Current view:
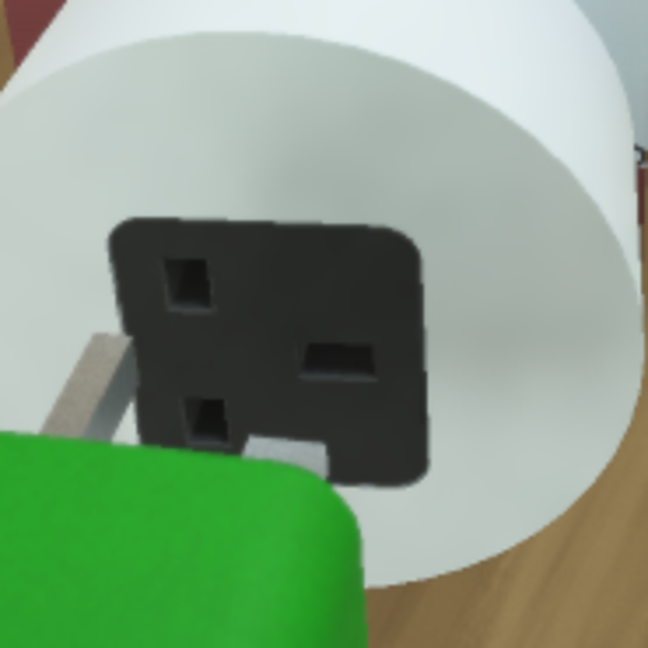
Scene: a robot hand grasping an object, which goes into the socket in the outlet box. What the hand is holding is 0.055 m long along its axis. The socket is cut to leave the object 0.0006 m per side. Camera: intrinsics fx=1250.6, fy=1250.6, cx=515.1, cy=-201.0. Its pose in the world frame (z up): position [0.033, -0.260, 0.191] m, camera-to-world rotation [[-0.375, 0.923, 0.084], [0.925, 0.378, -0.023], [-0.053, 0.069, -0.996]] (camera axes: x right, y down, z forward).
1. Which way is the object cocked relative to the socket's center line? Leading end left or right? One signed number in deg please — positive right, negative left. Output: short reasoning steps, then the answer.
Leading end at (219, 442)
20 mm back along its center line: (144, 635)
If it were straight, that would be at (157, 635)
The difference has a component of 13.3 px left
At about 11.31 px/mm, that's 13.3 / 11.31 = 1.2 mm
Its rear end leans asin(1.2 / 20) = 3° that way, so its leading end points right
=> 3
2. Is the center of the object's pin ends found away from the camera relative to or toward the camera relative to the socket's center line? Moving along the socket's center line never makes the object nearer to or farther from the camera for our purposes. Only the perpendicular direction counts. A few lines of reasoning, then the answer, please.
Leading end at (219, 442), socket at (274, 359)
Gap along the axis ≈ 19.7 mm
Pushed straight in, it lands at (265, 299)
Its miss has a component of 55.8 px toward the camera
Scale that way ≈ 6.25 px/mm
Offset = 55.8 / 6.25 = 8.9 mm
=> toward
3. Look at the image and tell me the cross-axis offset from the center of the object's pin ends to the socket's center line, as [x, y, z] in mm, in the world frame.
[8.2, 3.6, -3.0]
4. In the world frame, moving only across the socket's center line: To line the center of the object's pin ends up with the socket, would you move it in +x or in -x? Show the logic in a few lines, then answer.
Move right ≈ 3.1 mm, along [-0.08, 0.99, -0.09]
Move away from the camera ≈ 8.9 mm, along [0.95, 0.05, -0.30]
x: 3.1 × -0.08 + 8.9 × 0.95 = 8.2 mm
=> +x
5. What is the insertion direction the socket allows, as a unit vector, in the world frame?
[-0.30, -0.12, -0.95]
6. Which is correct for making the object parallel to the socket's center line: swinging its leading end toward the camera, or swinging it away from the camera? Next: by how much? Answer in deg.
away, 1°
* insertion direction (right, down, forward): [0.05, -0.38, 0.92]
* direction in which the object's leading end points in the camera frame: [0.12, -0.38, 0.92]
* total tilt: 4°
